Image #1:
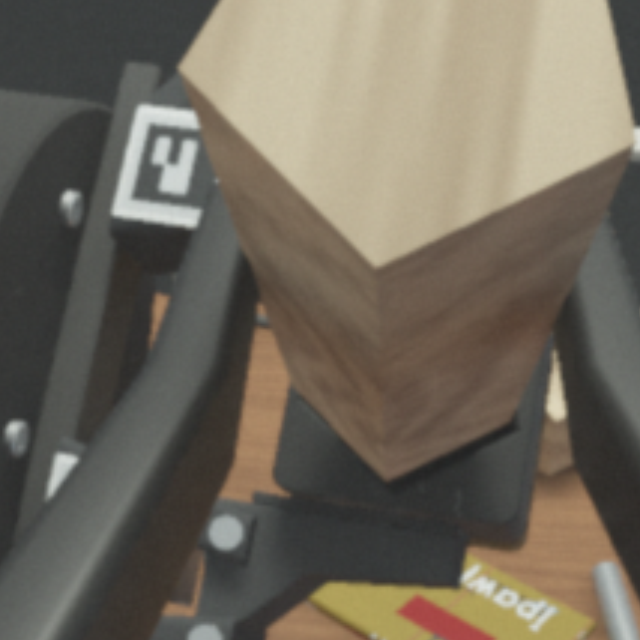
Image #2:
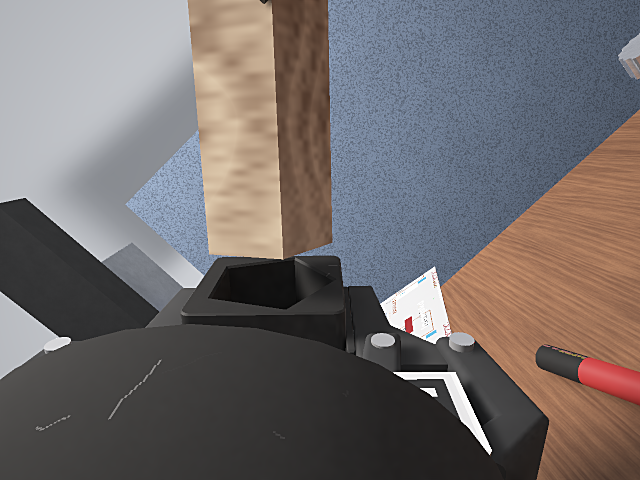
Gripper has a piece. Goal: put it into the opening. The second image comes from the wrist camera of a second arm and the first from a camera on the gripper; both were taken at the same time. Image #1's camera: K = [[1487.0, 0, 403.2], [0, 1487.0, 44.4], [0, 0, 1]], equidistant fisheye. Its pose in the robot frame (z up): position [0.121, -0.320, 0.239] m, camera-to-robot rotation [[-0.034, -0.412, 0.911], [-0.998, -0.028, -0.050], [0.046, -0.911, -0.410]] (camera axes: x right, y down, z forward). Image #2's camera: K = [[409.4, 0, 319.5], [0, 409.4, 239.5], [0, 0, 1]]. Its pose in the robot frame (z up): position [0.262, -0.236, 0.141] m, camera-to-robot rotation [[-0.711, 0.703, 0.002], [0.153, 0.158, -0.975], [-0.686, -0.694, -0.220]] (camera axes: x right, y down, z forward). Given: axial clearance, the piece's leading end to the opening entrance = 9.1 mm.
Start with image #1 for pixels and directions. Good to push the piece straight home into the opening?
Not yet. Swing the piece's tail end 6.1° left, pivoting on its tip. Then guide it straight in.
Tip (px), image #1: (406, 368)
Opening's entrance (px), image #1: (413, 381)
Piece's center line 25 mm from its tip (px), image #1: (407, 324)
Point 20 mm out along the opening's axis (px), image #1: (397, 348)
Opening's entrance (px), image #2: (271, 279)
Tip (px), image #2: (269, 244)
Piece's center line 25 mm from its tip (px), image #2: (263, 132)
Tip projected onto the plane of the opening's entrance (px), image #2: (271, 279)
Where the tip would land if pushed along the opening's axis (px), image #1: (413, 382)
